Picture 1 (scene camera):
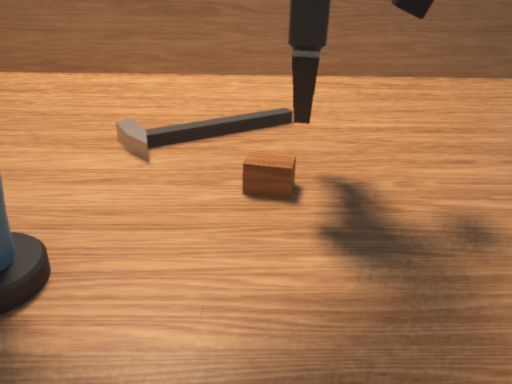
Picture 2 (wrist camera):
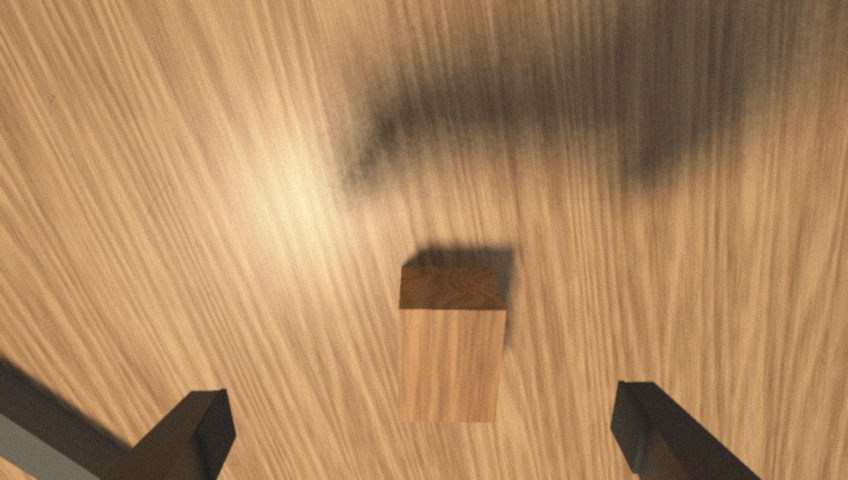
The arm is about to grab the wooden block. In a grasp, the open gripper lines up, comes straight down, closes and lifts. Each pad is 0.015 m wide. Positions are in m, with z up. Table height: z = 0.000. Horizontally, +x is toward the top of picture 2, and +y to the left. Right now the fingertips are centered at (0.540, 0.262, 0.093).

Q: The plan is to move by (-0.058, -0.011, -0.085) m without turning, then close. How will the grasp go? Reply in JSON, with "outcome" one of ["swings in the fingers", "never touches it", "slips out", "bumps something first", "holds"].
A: {"outcome": "holds"}
